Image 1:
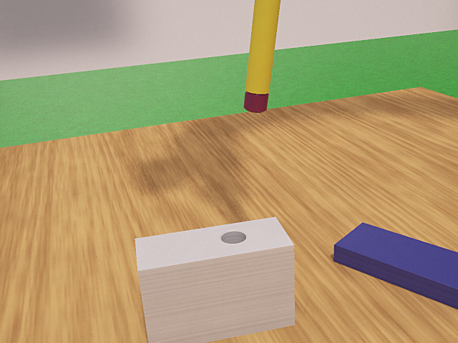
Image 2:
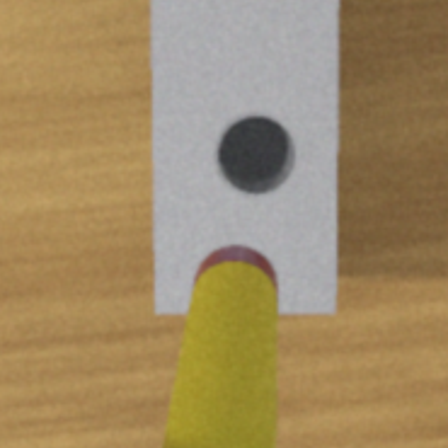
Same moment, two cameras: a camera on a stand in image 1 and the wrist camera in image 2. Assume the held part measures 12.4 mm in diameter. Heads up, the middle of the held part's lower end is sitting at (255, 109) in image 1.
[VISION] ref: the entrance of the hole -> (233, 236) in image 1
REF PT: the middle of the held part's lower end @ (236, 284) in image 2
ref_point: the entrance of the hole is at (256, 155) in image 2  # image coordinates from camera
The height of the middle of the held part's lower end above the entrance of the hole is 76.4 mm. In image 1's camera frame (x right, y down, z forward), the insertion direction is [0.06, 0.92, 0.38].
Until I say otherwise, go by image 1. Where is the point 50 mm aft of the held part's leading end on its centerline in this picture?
(266, 10)
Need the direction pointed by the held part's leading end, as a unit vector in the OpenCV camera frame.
[-0.09, 0.91, 0.39]
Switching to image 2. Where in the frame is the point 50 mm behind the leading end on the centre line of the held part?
(224, 398)
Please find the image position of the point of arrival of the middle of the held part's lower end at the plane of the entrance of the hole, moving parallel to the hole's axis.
(229, 231)
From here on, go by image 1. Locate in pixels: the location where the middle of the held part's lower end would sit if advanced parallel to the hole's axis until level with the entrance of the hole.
(259, 236)
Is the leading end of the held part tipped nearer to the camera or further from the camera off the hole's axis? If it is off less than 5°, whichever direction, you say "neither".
neither
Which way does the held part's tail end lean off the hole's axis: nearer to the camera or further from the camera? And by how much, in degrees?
nearer, 1°
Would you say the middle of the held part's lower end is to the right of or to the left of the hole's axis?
right
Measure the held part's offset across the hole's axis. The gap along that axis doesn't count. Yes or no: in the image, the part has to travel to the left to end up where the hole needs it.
Yes
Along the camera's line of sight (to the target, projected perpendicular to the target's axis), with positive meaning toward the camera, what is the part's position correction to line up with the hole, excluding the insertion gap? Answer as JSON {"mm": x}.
{"mm": -2}
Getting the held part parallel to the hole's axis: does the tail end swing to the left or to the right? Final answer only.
left
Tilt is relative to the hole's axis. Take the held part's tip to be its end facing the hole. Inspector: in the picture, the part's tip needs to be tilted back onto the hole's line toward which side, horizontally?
Right
